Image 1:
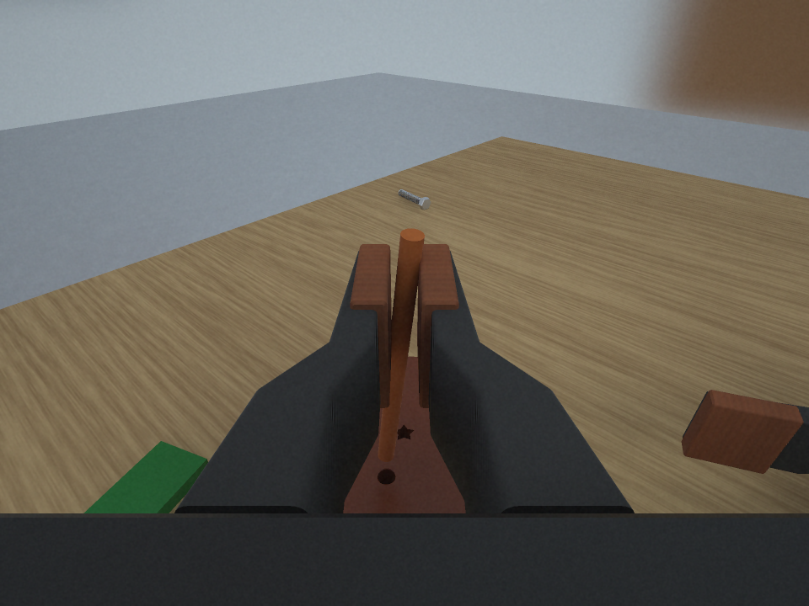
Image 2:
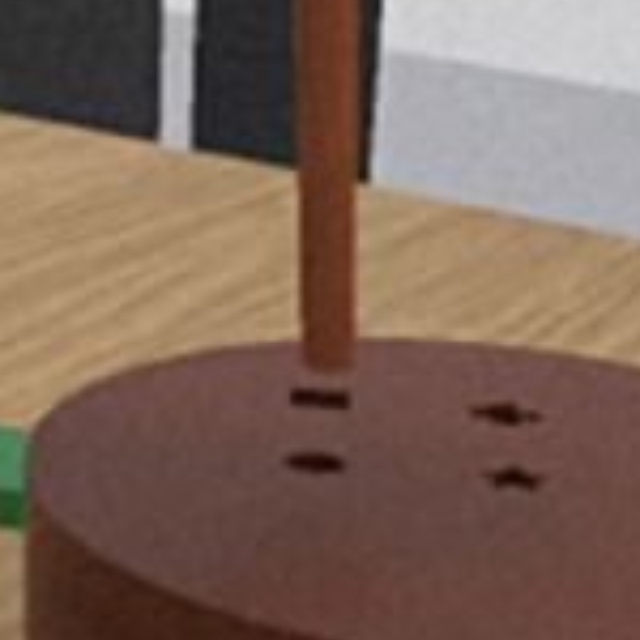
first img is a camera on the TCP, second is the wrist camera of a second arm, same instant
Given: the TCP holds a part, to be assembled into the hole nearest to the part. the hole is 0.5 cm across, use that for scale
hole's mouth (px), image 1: [386, 476]
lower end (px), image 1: [385, 454]
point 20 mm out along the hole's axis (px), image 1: [384, 425]
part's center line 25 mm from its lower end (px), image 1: [393, 394]
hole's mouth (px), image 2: [314, 462]
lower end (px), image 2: [328, 362]
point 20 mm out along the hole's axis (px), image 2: [332, 211]
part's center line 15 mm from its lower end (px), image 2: [326, 172]
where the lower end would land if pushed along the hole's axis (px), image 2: [320, 462]
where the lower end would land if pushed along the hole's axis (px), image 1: [386, 474]
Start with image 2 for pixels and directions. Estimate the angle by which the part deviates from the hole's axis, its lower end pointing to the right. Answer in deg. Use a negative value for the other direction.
+4
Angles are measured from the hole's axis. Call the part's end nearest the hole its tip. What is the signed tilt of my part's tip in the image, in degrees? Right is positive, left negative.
4°
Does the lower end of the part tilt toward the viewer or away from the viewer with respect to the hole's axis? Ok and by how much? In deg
7° away
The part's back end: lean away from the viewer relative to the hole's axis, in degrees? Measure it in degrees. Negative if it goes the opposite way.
-7
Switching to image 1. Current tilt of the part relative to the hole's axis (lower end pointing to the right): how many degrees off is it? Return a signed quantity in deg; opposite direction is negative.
-5
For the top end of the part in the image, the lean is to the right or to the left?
right
